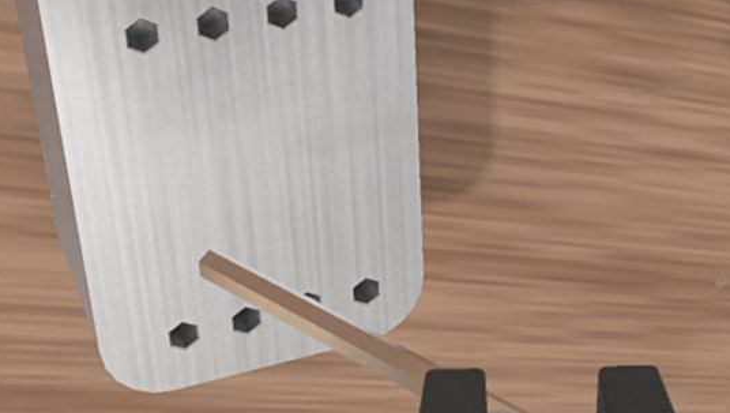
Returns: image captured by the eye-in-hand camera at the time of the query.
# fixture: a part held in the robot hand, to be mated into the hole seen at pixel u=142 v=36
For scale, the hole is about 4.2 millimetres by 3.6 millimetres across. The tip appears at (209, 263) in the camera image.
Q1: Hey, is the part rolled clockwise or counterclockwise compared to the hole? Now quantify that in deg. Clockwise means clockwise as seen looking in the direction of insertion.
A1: Clockwise, 1°

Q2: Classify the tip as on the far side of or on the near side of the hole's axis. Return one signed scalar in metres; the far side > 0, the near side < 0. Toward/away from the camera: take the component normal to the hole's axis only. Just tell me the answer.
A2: 0.018

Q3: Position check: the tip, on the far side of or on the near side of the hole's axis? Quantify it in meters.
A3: Far side, 0.018 m

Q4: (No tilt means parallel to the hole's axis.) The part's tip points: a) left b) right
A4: a

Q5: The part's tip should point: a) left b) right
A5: b

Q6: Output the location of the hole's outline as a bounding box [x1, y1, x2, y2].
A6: [126, 20, 158, 52]

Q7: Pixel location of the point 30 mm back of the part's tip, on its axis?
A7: (395, 362)

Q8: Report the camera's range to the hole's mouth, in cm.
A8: 17.3 cm

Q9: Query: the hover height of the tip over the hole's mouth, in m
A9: 0.022 m

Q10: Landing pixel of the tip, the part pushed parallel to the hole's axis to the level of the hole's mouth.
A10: (165, 178)

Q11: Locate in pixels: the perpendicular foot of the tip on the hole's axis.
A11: (187, 110)
